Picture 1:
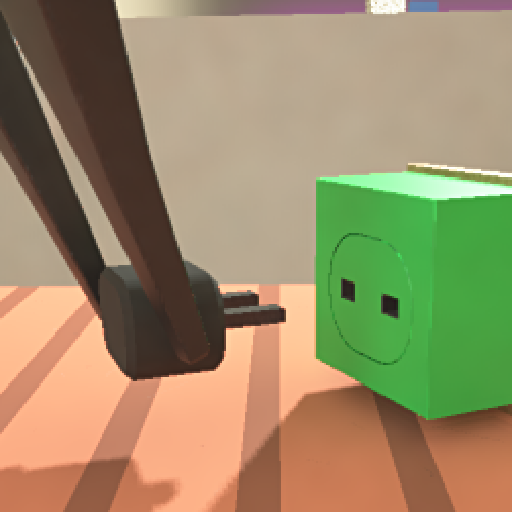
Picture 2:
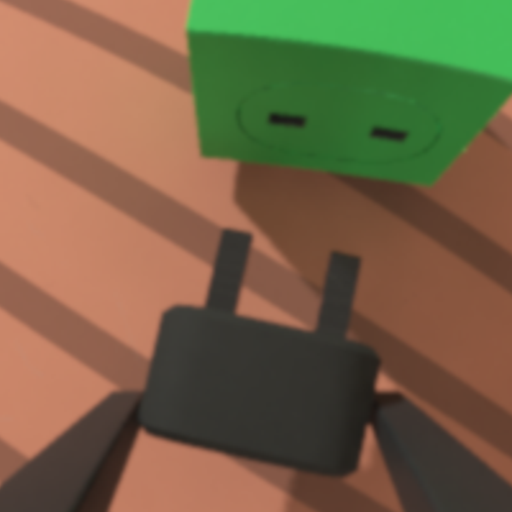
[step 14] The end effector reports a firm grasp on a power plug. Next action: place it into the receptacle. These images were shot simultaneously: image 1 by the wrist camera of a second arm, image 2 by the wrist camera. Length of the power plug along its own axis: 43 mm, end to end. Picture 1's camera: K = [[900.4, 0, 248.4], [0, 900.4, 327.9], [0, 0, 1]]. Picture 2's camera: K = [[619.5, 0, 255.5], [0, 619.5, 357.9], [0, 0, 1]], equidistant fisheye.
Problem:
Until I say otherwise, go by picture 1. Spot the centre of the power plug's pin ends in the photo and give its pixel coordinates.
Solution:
(268,305)
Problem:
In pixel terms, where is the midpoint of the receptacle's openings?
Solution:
(368,297)
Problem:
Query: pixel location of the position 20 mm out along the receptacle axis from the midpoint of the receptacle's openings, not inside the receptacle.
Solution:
(304,305)
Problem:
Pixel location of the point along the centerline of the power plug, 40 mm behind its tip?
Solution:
(122,321)
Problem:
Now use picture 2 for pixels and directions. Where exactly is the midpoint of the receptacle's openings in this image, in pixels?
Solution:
(338,126)
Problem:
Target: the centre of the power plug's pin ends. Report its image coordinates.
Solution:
(292,243)
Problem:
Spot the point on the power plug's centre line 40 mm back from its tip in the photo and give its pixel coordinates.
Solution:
(248,440)
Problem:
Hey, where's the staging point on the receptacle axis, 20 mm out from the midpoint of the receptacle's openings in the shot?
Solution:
(332,214)
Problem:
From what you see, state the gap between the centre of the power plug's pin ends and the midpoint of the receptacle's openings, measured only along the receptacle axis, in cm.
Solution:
2.69 cm
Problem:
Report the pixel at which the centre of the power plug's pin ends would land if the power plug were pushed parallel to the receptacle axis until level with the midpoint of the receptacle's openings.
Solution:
(302,123)
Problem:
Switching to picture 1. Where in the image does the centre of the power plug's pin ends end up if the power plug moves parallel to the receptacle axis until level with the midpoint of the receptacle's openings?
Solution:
(353,294)
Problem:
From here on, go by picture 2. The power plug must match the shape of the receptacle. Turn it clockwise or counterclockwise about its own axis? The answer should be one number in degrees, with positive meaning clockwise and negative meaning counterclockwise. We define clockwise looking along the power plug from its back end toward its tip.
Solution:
2.3
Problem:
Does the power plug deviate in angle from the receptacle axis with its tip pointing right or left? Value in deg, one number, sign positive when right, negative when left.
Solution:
6.8
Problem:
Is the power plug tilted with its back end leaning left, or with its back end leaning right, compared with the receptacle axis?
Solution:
Left
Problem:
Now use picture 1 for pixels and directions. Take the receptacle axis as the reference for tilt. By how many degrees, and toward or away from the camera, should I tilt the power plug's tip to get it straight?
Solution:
6.8 degrees, away from the camera.
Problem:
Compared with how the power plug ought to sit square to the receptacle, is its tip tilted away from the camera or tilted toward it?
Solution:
Toward it
